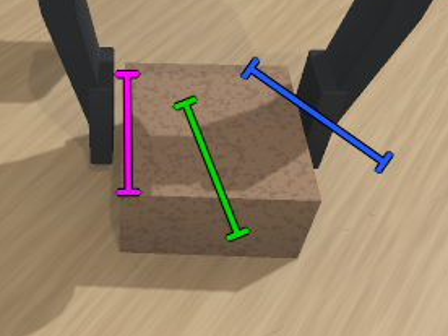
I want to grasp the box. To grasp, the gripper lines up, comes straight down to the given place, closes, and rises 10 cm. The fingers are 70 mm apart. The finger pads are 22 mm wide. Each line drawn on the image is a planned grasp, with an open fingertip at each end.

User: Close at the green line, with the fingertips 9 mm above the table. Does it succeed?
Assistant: No.
